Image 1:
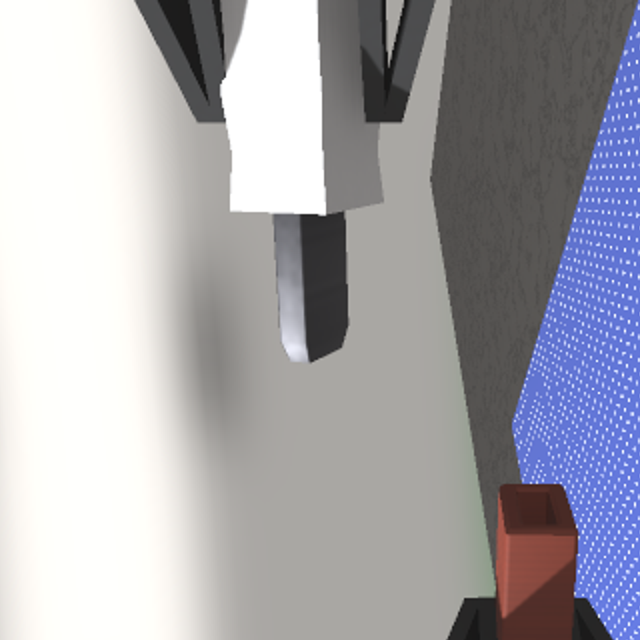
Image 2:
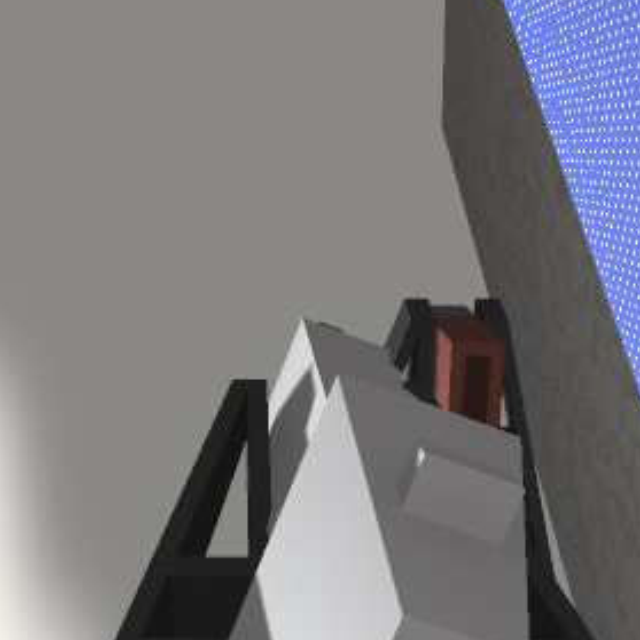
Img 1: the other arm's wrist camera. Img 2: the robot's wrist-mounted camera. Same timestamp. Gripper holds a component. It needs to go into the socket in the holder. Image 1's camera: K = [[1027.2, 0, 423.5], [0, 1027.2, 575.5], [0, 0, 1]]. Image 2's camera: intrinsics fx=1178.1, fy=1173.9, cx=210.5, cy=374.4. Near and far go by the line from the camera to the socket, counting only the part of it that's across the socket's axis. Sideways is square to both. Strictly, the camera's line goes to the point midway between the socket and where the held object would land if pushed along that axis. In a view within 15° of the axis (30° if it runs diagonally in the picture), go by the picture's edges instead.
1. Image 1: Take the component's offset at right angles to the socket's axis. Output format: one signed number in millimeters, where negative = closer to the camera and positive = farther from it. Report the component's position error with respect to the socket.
6.9
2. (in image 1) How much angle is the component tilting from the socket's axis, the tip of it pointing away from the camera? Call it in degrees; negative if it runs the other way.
0
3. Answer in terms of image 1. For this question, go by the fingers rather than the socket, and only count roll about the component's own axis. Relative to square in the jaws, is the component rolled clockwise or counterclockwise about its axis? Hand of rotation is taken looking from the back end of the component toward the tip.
Clockwise
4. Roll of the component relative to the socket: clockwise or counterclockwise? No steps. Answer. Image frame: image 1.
Clockwise
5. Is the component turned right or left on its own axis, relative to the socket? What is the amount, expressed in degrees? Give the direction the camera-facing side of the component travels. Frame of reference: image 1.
20° left
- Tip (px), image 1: [316, 354]
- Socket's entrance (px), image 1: [536, 505]
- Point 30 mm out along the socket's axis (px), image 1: [555, 120]
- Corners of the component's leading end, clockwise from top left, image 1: [289, 361], [322, 346], [342, 347], [310, 363]
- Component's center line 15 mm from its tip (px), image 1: [308, 169]
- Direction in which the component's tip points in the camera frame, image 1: [0.00, 0.91, 0.42]
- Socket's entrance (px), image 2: [476, 393]
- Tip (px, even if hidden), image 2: [313, 358]
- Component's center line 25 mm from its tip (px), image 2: [335, 430]
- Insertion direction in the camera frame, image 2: [0.02, -0.25, 0.97]
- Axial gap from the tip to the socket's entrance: 11.4 mm
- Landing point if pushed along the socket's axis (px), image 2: [306, 335]
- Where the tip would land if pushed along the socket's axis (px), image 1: [322, 478]
